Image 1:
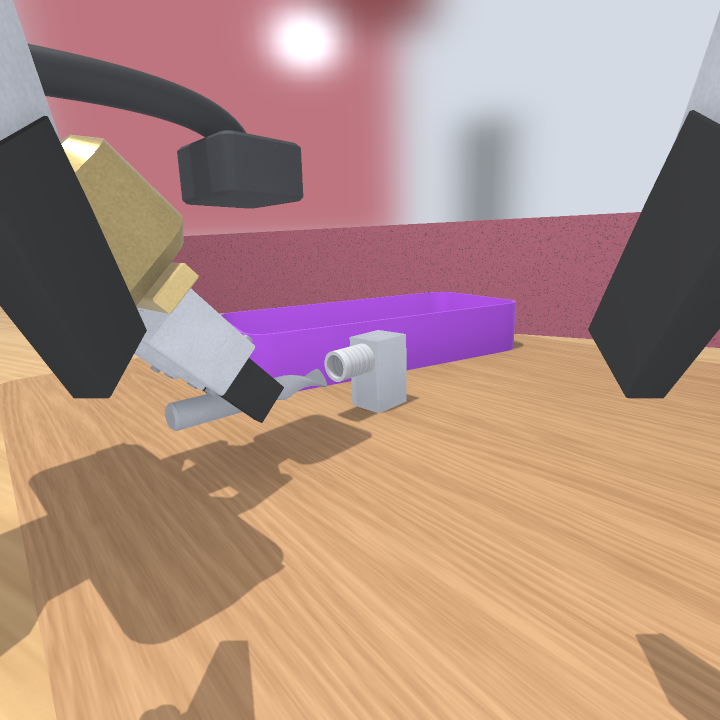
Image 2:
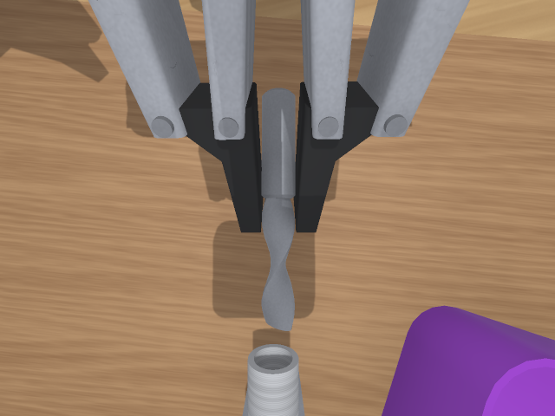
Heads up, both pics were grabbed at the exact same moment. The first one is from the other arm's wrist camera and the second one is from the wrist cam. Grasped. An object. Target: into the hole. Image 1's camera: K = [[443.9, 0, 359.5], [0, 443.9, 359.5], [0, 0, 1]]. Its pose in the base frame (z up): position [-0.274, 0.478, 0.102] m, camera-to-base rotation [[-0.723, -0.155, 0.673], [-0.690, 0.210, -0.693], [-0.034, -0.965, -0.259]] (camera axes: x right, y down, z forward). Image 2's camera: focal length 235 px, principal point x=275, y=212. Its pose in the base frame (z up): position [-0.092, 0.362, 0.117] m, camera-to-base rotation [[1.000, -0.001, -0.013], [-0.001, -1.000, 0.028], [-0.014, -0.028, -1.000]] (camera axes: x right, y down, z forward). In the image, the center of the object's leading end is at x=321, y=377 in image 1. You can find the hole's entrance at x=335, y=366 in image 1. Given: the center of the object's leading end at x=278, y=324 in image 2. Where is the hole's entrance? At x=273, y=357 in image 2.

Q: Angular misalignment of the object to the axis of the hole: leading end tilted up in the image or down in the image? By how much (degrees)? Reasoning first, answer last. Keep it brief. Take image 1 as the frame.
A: Leading end at x=321, y=377
50 mm back along its center line: x=242, y=398
If it were straight, that would be at x=243, y=402
The difference has a component of 3.9 px up in the image
At about 2.07 px/mm, that's 3.9 / 2.07 = 1.9 mm
Its back end leans asin(1.9 / 50) = 2° that way, so its leading end points down in the image
Answer: Down, 2°
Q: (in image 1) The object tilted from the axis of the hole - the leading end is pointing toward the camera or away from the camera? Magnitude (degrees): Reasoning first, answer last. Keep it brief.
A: Leading end at x=321, y=377
50 mm back along its center line: x=242, y=398
If it were straight, that would be at x=243, y=402
The difference has a component of 0.5 px toward the camera
At about 1.02 px/mm, that's 0.5 / 1.02 = 0.5 mm
Its back end leans asin(0.5 / 50) = 1° that way, so its leading end points away from the camera
Answer: Away, 1°
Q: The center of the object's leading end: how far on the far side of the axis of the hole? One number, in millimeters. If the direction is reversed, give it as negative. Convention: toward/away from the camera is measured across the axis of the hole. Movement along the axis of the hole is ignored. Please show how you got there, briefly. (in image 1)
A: Image 1: leading end at x=321, y=377, hole at x=335, y=366
Image 2: leading end at x=278, y=324, hole at x=273, y=357
Let g be the gap along the axis, d the offset away from image 1's camera, and s the offset downward in image 1
s ≈ 3.7 mm
In image 1 it looks 9.3 mm out along the axis: 0.76 g + 0.65 d - 0.01 s = 9.3
In image 2 it looks 1.8 mm across the axis (right is positive): 0.94 d - 0.34 s = 1.8
Solving: g = 9.5 mm, d = 3.3 mm
Answer: 3.3
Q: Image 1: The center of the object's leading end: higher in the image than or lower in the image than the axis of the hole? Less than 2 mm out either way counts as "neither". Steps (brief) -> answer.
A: Leading end at x=321, y=377, hole at x=335, y=366
Gap along the axis ≈ 9.5 mm
Pushed straight in, it lands at x=333, y=373
Its miss has a component of 6.4 px down in the image
Scale that way ≈ 1.74 px/mm
Offset = 6.4 / 1.74 = 3.7 mm
Answer: Lower
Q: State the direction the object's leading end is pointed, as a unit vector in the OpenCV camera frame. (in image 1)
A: [0.69, -0.17, 0.70]
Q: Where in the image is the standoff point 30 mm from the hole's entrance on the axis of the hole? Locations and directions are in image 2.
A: x=273, y=272
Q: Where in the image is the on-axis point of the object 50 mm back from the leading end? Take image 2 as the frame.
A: x=278, y=190
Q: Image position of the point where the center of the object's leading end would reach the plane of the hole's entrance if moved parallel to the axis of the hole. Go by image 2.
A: x=278, y=350
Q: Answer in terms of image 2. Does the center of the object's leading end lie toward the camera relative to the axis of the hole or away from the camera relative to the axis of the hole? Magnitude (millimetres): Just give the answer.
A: Away, 4.6 mm
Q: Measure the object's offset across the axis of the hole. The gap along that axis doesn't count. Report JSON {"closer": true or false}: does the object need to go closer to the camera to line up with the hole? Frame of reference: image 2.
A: {"closer": true}
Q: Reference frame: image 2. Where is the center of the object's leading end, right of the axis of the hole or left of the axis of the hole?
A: Right
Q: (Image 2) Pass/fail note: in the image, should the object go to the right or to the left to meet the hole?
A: To the left
